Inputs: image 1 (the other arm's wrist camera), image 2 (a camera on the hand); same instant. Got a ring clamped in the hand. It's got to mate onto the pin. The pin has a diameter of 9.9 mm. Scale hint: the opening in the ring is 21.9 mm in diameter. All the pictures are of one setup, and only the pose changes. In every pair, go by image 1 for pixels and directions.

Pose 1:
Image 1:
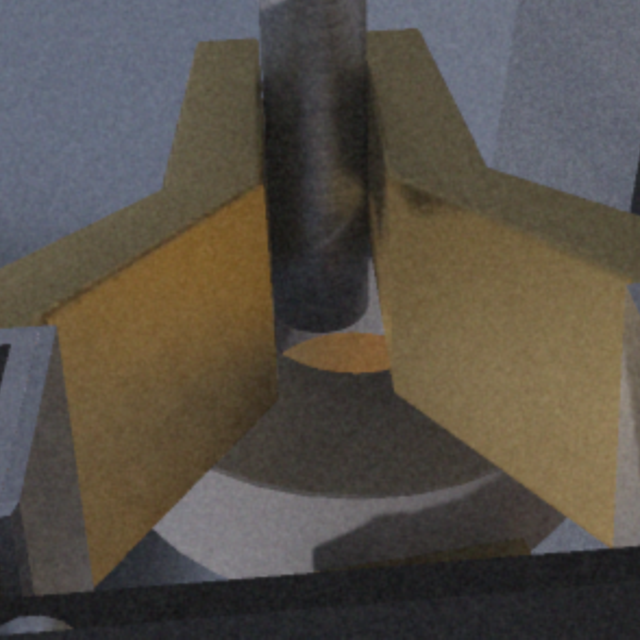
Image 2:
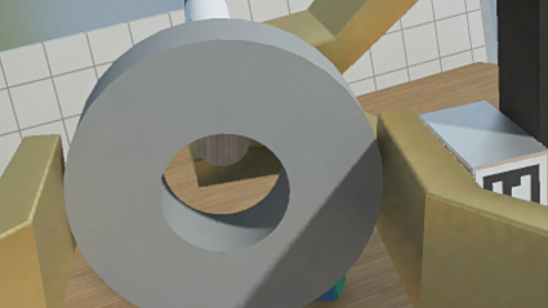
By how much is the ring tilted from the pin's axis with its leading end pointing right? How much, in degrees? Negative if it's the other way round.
1
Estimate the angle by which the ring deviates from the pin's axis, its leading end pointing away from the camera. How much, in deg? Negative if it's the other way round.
-1

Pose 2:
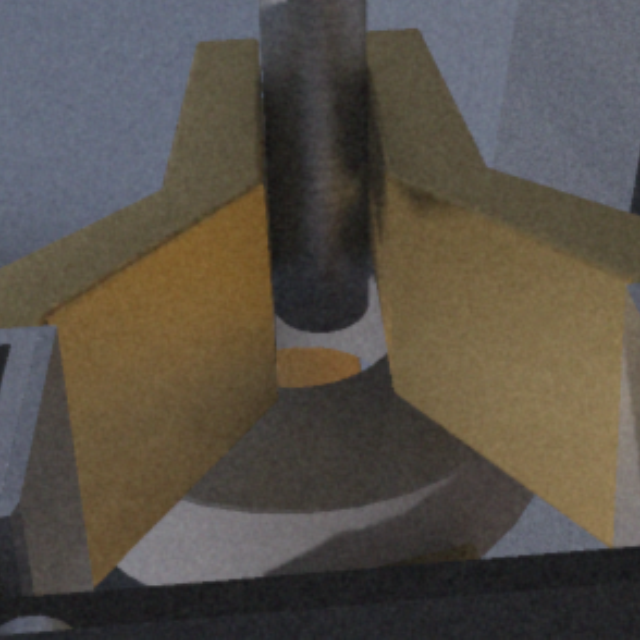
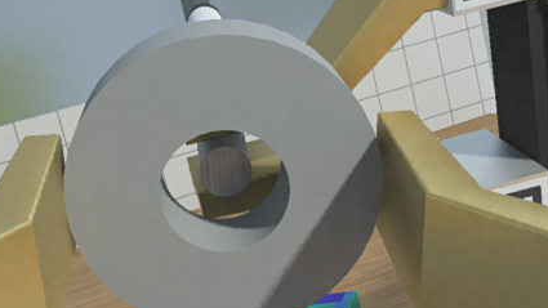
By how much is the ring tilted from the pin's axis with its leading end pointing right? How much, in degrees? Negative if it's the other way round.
0
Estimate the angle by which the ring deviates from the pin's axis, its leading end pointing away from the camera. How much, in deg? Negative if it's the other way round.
0

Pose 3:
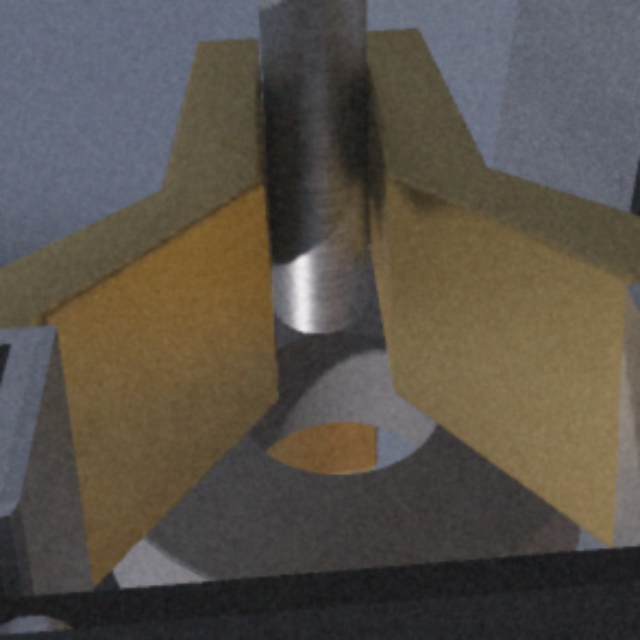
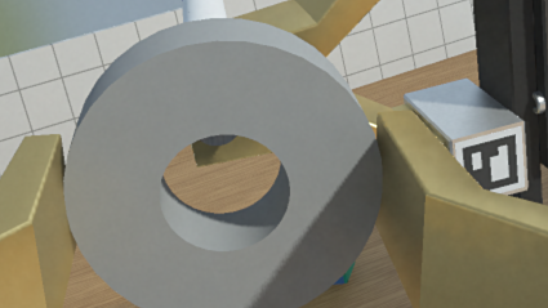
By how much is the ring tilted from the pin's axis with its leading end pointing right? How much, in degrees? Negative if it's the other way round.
0
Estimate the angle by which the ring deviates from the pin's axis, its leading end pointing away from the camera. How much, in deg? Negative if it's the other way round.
0

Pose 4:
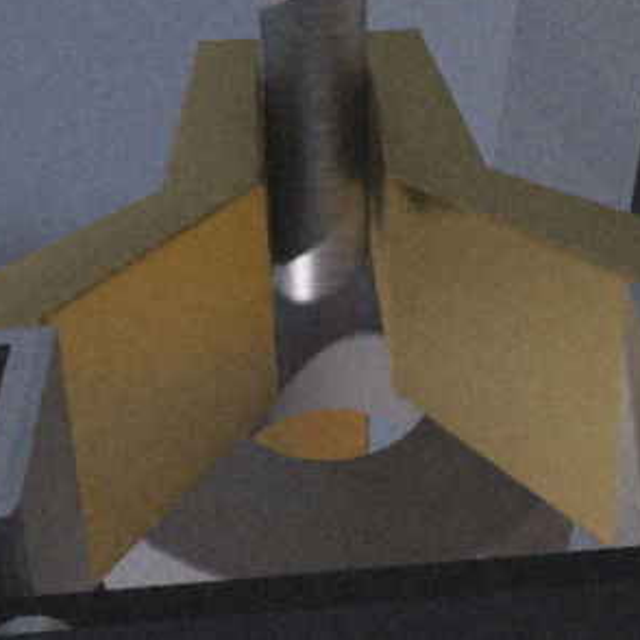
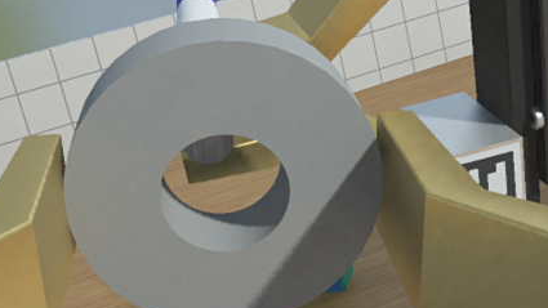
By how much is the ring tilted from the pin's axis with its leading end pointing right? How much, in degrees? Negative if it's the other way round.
0
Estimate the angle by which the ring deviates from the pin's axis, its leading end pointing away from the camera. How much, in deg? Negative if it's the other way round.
0

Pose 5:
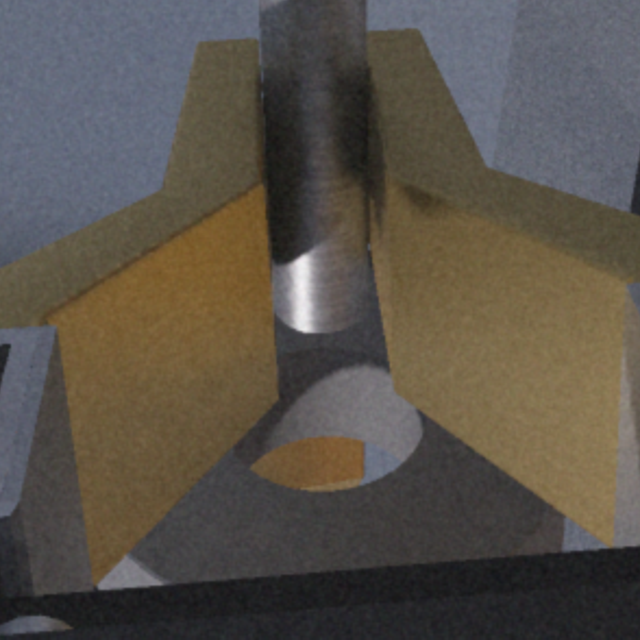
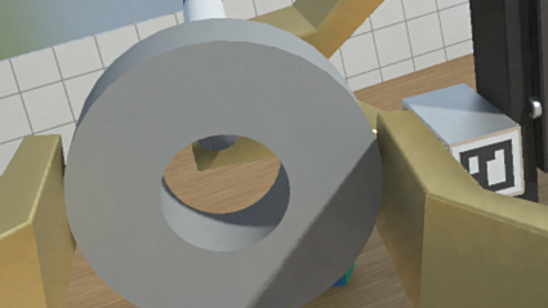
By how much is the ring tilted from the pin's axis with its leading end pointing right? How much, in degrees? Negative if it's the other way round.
0
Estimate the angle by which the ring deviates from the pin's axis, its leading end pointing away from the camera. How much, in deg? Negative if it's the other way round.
0

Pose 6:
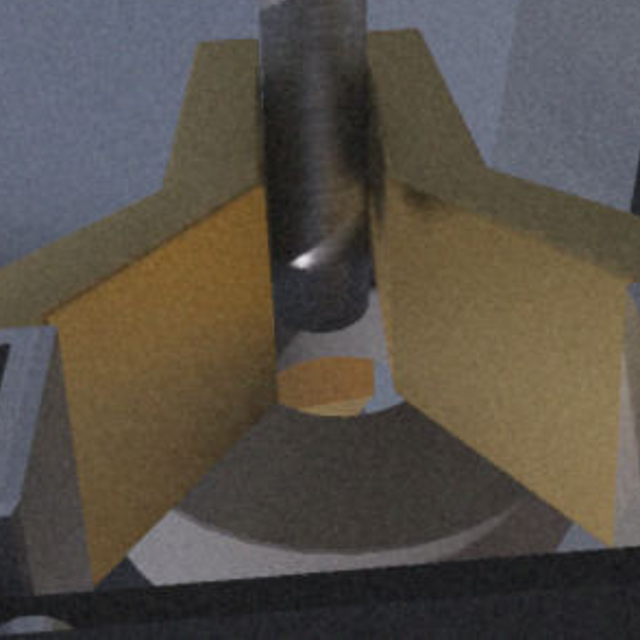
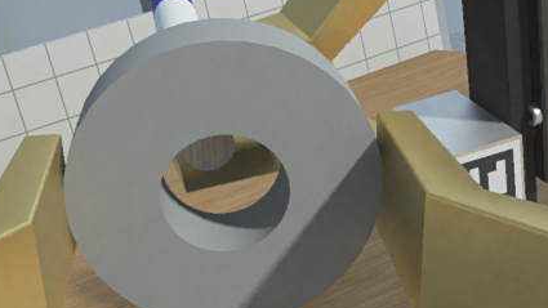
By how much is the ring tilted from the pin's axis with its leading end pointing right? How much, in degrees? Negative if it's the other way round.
1
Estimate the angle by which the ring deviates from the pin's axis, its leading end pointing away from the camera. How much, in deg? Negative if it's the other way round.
-4
